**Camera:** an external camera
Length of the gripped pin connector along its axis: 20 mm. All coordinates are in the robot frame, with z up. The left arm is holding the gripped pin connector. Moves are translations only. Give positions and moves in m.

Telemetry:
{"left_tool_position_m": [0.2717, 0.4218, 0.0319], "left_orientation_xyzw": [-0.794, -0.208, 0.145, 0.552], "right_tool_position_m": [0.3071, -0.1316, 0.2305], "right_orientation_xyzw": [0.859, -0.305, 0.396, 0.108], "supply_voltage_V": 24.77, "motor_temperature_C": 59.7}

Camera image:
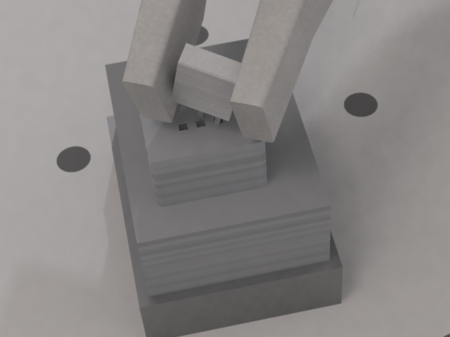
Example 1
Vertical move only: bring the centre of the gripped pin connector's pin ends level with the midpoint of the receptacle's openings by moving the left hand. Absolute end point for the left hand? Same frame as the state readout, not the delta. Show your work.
Now at [0.2717, 0.4218, 0.0319]
Move by [0.0000, 0.0000, -0.0013]
x: 0.2717 + 0.0000 = 0.2717
y: 0.4218 + 0.0000 = 0.4218
z: 0.0319 - 0.0013 = 0.0306
So: [0.2717, 0.4218, 0.0306]
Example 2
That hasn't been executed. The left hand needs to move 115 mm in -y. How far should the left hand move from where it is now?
[0.0000, -0.1150, 0.0000]
